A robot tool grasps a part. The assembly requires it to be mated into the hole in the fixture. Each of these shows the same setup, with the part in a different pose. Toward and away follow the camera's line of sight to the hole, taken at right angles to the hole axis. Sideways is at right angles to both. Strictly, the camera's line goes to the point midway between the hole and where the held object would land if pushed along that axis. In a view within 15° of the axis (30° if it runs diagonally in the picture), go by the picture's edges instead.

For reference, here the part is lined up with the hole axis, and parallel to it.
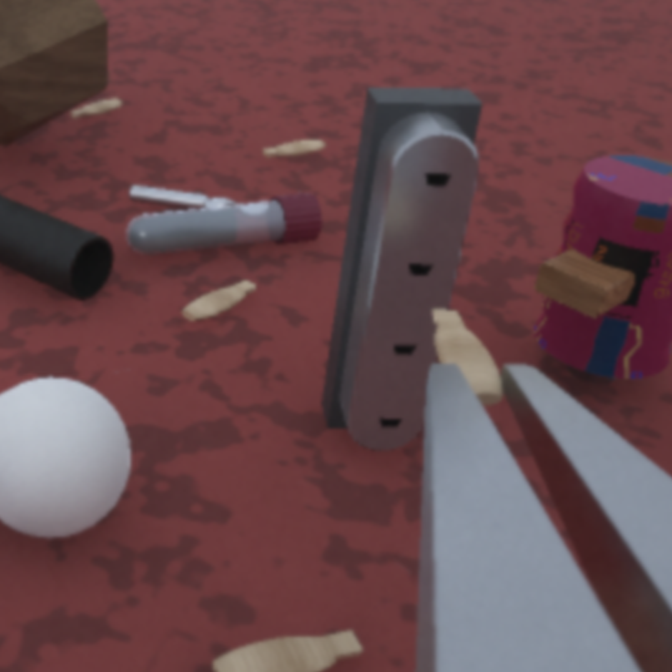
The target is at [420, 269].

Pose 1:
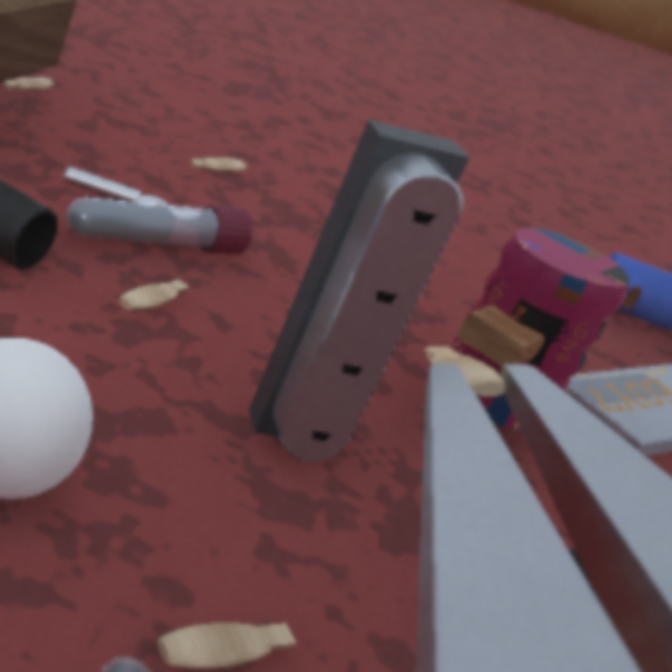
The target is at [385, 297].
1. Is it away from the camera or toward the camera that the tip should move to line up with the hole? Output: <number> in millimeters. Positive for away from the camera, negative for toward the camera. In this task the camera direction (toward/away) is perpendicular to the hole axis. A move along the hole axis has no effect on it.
2.7
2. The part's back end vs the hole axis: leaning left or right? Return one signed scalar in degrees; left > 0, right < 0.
-9
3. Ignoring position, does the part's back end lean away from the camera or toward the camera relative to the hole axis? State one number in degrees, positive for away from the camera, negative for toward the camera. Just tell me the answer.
-19

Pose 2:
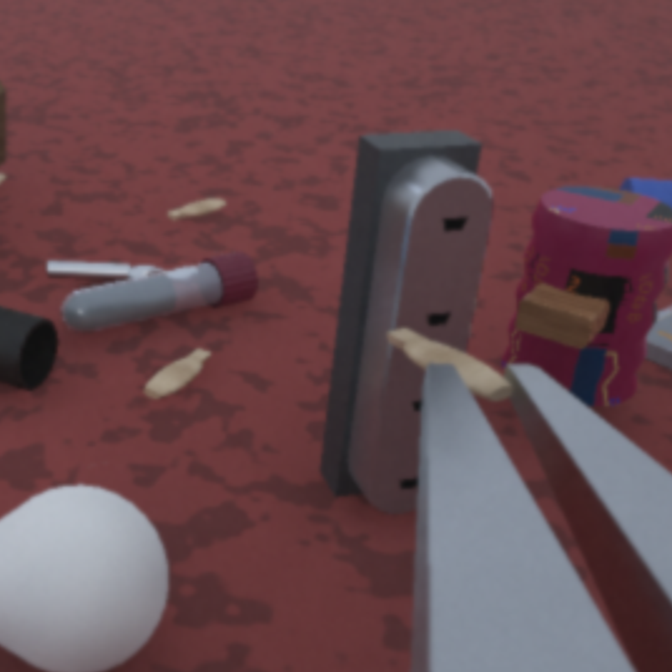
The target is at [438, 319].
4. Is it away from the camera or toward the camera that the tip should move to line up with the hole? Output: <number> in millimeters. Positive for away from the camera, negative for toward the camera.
7.7
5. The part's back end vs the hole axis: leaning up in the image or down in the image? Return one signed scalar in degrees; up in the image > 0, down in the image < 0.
13
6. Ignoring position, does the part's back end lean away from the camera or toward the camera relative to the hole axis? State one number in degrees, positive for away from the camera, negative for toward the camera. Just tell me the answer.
6
